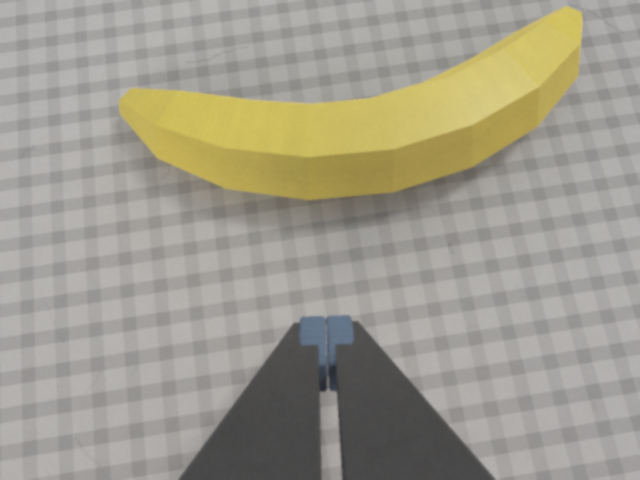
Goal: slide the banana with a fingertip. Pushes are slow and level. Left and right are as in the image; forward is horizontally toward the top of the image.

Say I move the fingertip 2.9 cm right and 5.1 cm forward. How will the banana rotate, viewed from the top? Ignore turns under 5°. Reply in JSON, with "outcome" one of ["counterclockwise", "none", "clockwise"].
{"outcome": "counterclockwise"}

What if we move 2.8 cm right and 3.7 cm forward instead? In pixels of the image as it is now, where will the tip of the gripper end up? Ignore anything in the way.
[434, 182]

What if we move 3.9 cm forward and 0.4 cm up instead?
[325, 170]

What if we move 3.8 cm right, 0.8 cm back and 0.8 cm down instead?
[476, 360]
